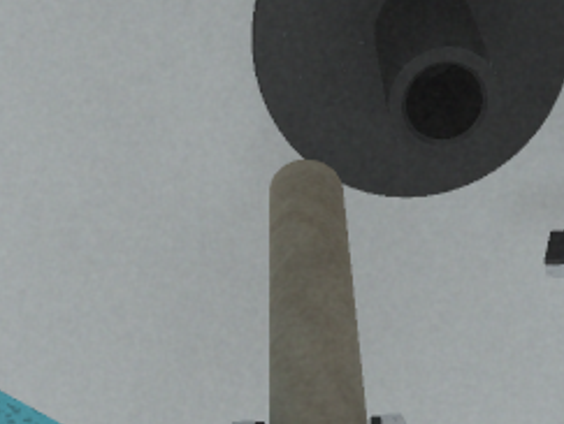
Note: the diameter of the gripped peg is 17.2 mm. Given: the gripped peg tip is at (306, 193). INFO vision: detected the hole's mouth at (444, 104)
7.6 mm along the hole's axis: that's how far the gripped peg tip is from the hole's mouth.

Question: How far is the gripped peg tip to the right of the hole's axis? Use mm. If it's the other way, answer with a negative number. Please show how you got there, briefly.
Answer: Leading end at (306, 193), hole at (444, 104)
Gap along the axis ≈ 7.6 mm
Pushed straight in, it lands at (305, 177)
Its miss has a component of 149.0 px to the left
Scale that way ≈ 4.31 px/mm
Offset = 149.0 / 4.31 = 34.6 mm
Final answer: -34.6
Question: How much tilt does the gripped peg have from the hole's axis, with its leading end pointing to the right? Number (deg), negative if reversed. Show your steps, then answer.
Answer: Leading end at (306, 193)
50 mm back along its center line: (313, 324)
If it were straight, that would be at (313, 324)
The difference has a component of 0.3 px to the left
At about 5.11 px/mm, that's 0.3 / 5.11 = 0.1 mm
Its back end leans asin(0.1 / 50) = 0° that way
Final answer: 0
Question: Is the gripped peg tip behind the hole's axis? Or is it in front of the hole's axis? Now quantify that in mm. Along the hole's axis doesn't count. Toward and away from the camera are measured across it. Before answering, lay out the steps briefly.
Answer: Leading end at (306, 193), hole at (444, 104)
Gap along the axis ≈ 7.6 mm
Pushed straight in, it lands at (305, 177)
Its miss has a component of 48.2 px away from the viewer
Scale that way ≈ 4.07 px/mm
Offset = 48.2 / 4.07 = 11.8 mm
Final answer: 11.8 mm behind
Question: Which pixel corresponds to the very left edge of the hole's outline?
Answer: (406, 111)
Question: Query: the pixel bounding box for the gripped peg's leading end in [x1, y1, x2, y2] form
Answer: [269, 159, 343, 226]
